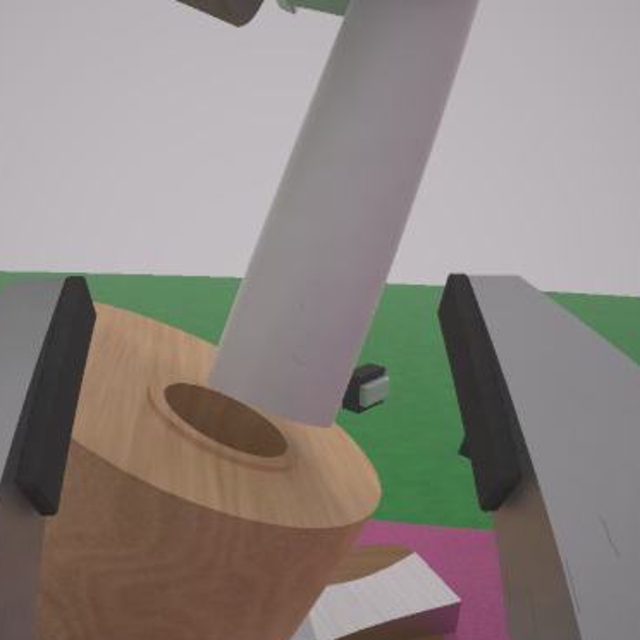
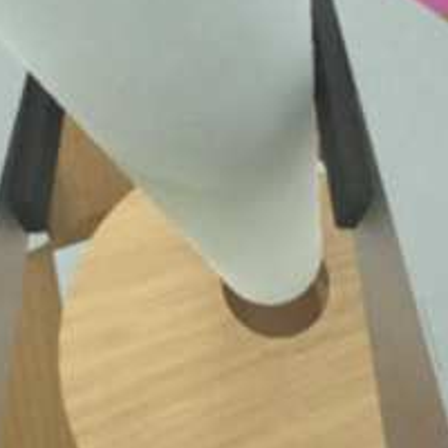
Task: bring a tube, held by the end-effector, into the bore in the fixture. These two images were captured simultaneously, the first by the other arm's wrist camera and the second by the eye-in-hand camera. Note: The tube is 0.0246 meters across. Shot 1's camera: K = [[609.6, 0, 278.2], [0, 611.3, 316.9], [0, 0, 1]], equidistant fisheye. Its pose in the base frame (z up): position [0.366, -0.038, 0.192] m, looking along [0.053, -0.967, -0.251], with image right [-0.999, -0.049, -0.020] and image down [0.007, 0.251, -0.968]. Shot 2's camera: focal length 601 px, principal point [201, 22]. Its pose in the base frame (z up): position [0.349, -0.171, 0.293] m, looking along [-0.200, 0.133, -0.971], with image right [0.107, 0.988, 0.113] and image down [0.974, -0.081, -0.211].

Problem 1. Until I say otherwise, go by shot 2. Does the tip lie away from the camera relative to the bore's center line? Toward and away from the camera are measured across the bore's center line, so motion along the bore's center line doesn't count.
yes
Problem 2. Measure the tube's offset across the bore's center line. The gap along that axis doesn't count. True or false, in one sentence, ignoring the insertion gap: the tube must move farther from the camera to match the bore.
False, it must not move farther from the camera.
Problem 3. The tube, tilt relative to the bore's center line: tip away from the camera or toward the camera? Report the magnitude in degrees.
8.7 deg away
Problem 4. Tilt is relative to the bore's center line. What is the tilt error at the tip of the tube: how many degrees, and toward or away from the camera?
8.7° away from the camera
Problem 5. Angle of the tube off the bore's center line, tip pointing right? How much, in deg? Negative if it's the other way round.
6.1
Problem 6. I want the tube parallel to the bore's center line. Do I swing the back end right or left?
right
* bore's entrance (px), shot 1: [226, 418]
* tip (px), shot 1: [269, 401]
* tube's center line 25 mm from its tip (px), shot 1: [317, 273]
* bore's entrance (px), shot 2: [274, 278]
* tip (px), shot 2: [267, 245]
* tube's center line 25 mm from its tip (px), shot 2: [256, 219]
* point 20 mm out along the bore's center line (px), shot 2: [280, 250]
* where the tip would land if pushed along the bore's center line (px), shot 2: [266, 254]
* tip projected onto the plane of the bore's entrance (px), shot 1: [254, 430]
